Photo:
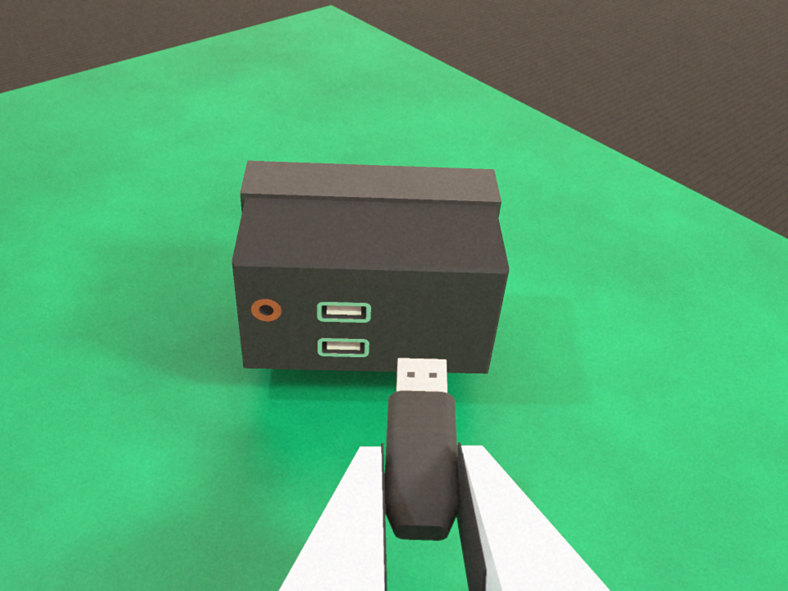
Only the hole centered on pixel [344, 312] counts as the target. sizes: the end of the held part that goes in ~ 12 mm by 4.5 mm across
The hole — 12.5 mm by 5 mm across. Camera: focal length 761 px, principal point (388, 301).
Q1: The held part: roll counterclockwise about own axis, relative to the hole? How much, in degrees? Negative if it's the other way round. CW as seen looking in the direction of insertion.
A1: 3
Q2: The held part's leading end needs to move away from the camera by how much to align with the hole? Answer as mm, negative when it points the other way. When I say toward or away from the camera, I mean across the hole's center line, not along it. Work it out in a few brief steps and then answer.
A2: Leading end at (421, 364), hole at (344, 312)
Gap along the axis ≈ 26.3 mm
Pushed straight in, it lands at (416, 294)
Its miss has a component of 17.0 px closer to the camera
Scale that way ≈ 2.69 px/mm
Offset = 17.0 / 2.69 = 6.3 mm
Answer: 6.3
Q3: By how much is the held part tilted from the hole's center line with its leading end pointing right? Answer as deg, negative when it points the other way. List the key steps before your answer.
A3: Leading end at (421, 364)
30 mm back along its center line: (421, 463)
If it were straight, that would be at (428, 464)
The difference has a component of 7.2 px left
At about 4.58 px/mm, that's 7.2 / 4.58 = 1.6 mm
Its rear end leans asin(1.6 / 30) = 3° that way, so its leading end points right
Answer: 3
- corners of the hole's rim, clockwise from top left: (321, 305), (366, 306), (366, 319), (321, 318)
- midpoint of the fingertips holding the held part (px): (420, 477)
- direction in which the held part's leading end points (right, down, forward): [0.03, -0.65, 0.76]
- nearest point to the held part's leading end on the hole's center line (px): (341, 383)
